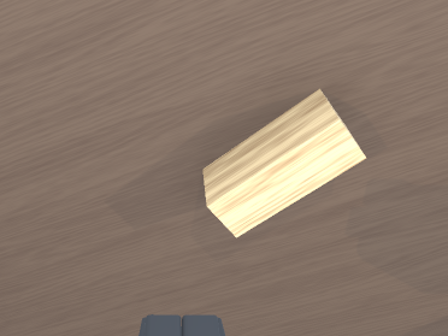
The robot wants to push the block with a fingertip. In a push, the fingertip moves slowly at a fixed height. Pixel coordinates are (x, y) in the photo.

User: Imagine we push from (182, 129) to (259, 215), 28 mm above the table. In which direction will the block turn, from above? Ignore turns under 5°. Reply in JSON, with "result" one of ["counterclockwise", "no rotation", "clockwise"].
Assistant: {"result": "counterclockwise"}
